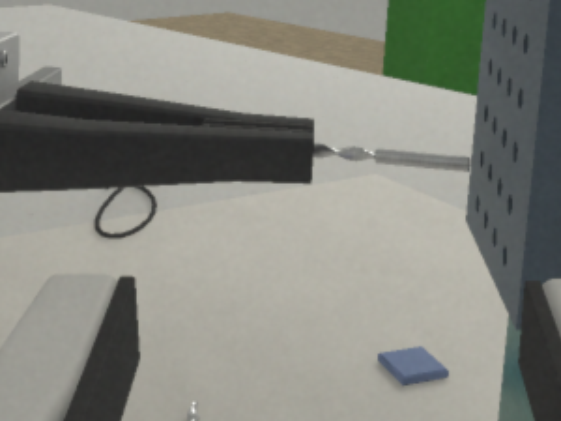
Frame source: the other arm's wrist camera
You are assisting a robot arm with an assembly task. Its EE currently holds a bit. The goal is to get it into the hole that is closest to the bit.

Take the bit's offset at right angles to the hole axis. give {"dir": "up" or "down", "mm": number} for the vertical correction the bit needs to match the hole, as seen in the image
{"dir": "up", "mm": 1.5}
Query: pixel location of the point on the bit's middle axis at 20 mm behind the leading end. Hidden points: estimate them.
x=389, y=157
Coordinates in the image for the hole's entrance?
x=481, y=159
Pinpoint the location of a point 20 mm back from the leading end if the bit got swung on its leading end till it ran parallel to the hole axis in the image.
x=389, y=159
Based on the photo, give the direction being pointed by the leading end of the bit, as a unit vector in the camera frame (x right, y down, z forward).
[0.99, 0.08, -0.14]
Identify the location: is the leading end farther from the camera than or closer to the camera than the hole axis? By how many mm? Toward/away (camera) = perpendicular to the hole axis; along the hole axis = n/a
Unclear from this view: probably between 5.0 mm closer and 6.0 mm farther. A closer look or another angle would help.
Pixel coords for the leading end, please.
x=469, y=164
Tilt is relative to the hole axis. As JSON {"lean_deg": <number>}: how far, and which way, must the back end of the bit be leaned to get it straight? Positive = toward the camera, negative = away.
{"lean_deg": 10}
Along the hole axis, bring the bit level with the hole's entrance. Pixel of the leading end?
x=481, y=165
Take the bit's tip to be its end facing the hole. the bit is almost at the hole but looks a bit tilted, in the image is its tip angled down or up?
its tip is angled down.
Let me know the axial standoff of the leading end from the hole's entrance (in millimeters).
2.8
